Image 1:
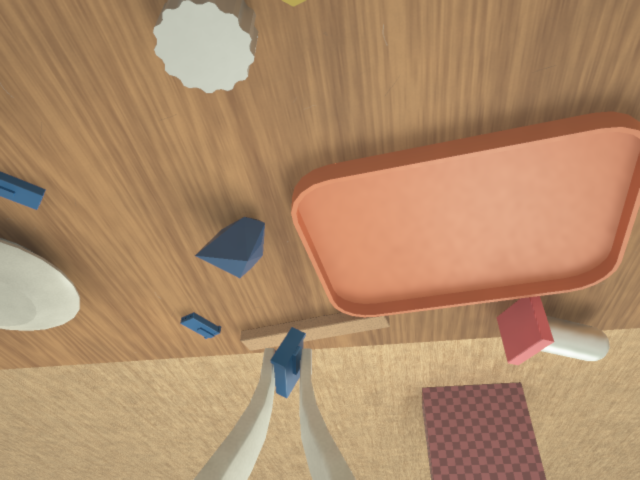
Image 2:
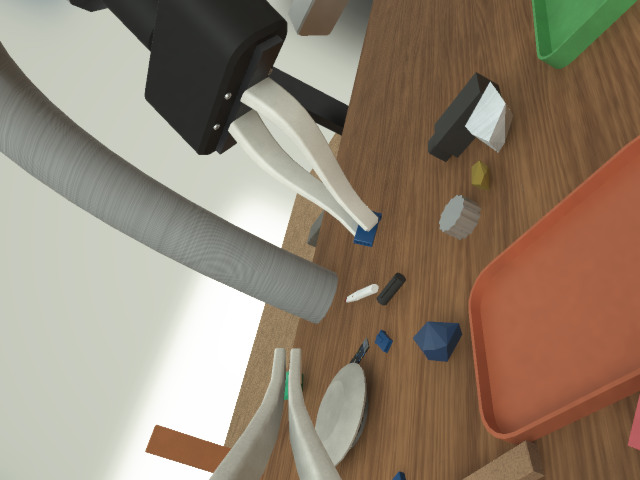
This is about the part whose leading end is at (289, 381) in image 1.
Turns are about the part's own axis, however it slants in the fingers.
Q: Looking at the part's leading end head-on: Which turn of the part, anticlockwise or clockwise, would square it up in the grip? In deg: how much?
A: Clockwise, 27°
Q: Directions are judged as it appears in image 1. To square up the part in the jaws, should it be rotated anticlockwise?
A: Yes
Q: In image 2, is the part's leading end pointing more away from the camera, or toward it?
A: Toward
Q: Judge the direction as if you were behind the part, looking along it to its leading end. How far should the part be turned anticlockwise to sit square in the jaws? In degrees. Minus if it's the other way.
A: +27
